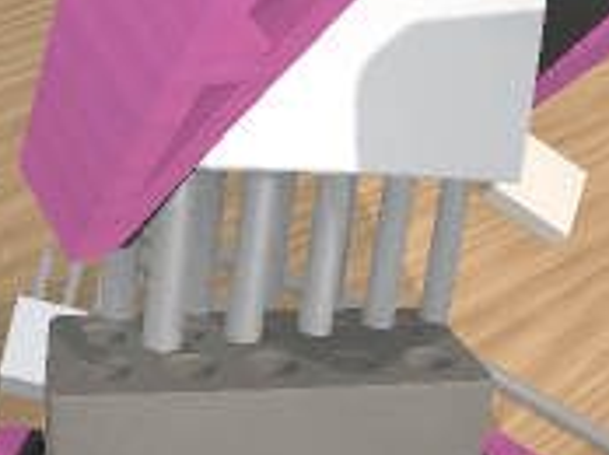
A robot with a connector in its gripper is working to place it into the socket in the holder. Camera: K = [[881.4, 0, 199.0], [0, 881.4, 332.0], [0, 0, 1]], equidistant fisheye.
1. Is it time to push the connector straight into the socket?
Not yet. Tilt the connector's tail end 4° left and 6° to the near side, pivoting on its leading end. Roll it 24° clockwise, as seen from its tail end. Move the connector 2.0 mm left and 2.4 mm to the far side. Then guide it straight in.
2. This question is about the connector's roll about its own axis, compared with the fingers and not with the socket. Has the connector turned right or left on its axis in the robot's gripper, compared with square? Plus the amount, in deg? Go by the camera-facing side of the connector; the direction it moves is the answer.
13° left
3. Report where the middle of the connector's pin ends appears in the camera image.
(287, 316)
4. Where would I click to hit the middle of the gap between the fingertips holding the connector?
(280, 163)
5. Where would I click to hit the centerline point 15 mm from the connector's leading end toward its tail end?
(308, 160)
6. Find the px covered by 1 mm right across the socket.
10.0
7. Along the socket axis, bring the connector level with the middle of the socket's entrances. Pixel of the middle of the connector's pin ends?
(284, 357)
